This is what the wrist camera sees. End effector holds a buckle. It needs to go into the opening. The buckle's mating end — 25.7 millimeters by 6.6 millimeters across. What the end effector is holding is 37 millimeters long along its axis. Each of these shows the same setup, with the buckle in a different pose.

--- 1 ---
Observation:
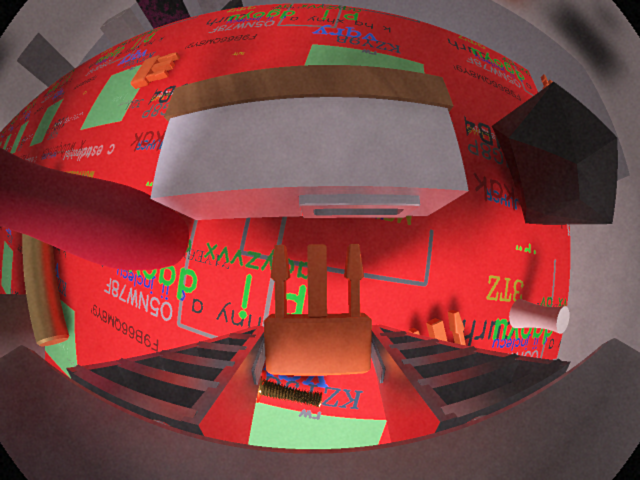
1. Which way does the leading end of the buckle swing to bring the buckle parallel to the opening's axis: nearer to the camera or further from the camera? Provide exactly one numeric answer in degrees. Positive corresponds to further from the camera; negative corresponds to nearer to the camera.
0.0
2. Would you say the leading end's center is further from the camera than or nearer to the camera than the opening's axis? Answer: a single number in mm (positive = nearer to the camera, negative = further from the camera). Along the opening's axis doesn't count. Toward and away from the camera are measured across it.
2
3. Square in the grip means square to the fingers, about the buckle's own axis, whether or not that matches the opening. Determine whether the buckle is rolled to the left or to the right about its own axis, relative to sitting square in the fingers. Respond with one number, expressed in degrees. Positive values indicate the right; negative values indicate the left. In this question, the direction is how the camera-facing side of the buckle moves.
0.0
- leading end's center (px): [316, 245]
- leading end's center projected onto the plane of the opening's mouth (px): [316, 211]

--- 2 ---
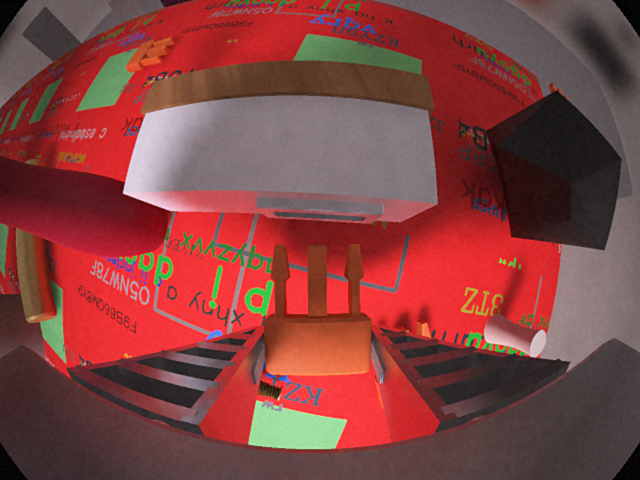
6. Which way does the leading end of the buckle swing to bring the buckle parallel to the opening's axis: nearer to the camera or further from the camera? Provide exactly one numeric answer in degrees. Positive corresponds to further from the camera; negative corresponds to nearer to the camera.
-3.4
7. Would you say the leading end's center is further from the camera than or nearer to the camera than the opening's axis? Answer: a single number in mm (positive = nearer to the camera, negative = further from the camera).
0
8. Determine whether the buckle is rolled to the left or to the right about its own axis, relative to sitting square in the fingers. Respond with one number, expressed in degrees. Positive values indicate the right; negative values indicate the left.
0.0
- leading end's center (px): [316, 245]
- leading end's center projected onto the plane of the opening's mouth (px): [318, 216]

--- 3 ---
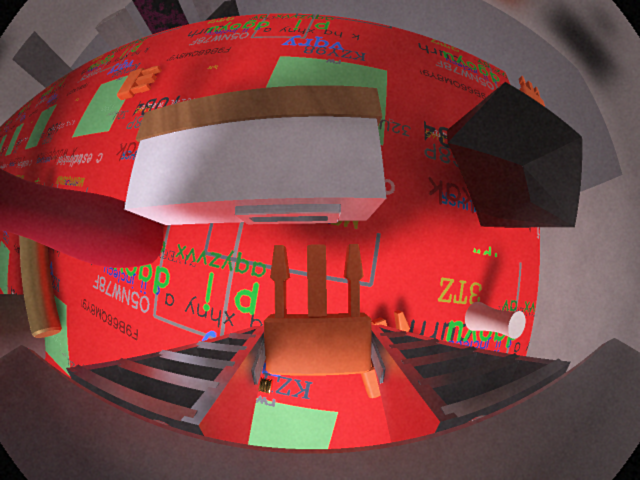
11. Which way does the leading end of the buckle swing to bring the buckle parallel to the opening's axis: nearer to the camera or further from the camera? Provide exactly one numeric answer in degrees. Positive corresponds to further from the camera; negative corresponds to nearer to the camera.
0.0
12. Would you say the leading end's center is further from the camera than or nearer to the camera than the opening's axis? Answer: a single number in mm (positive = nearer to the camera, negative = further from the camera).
12
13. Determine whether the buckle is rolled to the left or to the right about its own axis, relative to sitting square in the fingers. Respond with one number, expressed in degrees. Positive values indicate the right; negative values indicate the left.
0.0
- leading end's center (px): [316, 245]
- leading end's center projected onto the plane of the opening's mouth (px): [316, 209]

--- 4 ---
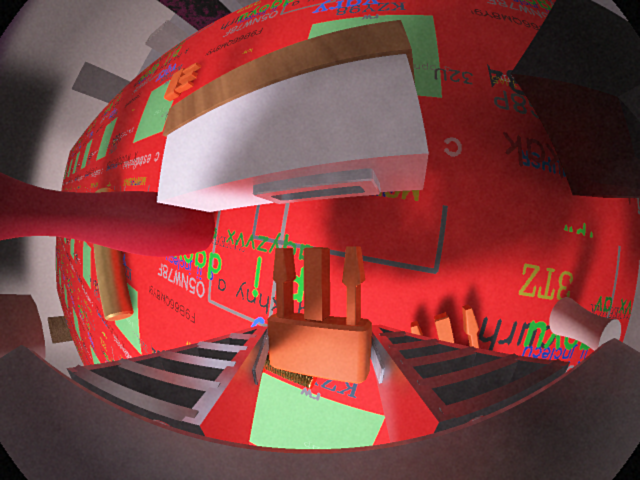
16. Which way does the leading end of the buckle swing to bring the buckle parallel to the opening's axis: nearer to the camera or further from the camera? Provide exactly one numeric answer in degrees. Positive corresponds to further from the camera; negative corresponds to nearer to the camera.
-0.2
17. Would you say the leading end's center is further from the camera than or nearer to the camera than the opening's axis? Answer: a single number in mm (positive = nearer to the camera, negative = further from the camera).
0
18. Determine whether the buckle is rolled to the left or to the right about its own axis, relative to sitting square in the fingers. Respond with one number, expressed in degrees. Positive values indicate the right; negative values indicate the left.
-22.7
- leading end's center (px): [317, 247]
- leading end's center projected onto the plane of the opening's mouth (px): [316, 193]

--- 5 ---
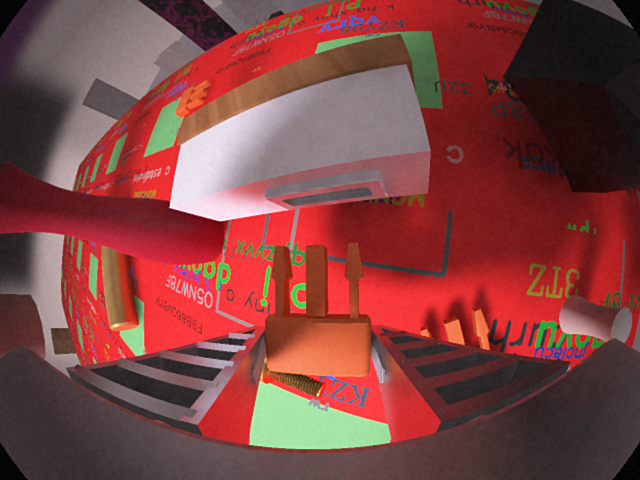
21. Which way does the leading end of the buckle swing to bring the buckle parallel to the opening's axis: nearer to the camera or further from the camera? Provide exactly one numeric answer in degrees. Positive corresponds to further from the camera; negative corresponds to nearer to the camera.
0.0
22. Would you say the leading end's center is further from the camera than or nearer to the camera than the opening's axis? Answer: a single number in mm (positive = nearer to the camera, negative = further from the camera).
-1
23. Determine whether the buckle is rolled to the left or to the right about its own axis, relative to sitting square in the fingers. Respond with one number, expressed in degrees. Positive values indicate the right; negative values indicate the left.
-10.7
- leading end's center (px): [316, 245]
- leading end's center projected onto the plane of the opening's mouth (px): [316, 198]

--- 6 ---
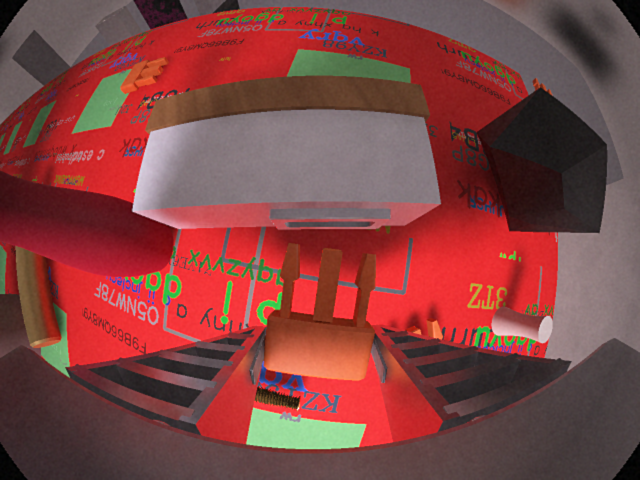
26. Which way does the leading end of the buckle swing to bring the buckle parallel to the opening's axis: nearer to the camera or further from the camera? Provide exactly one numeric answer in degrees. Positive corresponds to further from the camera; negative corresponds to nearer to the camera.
6.0
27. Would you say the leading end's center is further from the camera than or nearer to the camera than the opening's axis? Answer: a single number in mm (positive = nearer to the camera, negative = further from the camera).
6
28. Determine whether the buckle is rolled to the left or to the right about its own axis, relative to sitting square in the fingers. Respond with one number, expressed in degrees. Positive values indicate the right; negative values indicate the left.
-0.5
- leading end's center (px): [332, 248]
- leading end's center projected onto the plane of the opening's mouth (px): [331, 220]
